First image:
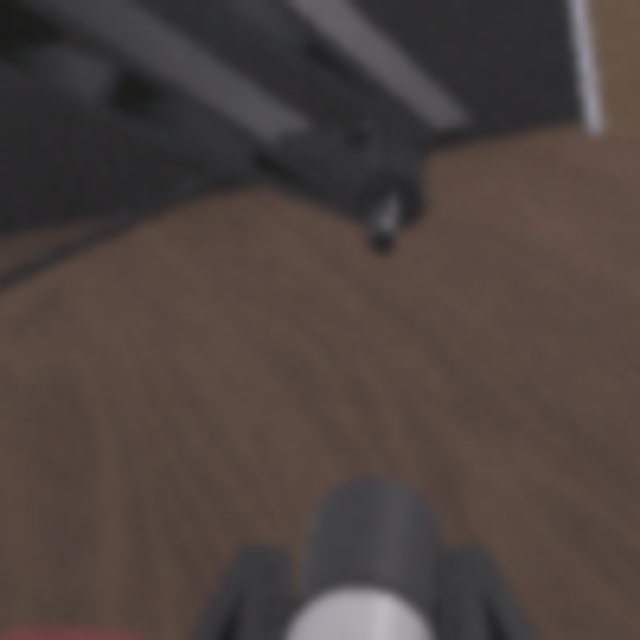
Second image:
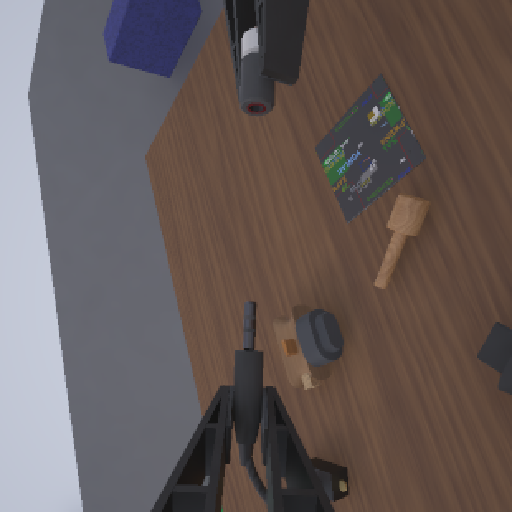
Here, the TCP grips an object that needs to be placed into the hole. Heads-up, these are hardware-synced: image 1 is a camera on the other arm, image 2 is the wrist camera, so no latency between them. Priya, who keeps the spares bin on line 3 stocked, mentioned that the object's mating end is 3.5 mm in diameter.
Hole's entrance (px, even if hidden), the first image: (375, 532)
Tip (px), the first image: (381, 242)
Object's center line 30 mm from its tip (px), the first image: (395, 160)
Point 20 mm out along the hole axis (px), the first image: (390, 417)
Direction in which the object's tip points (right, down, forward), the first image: [-0.06, 0.32, -0.95]
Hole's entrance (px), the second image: (256, 108)
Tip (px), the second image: (250, 301)
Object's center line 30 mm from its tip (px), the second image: (247, 407)
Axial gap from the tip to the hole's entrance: 6.02 cm
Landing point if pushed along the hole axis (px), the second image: (256, 101)
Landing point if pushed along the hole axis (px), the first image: (334, 512)

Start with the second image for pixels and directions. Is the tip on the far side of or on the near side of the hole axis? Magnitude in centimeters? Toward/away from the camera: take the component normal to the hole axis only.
Near side, 0.36 cm

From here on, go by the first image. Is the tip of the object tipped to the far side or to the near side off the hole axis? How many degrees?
0.0 degrees
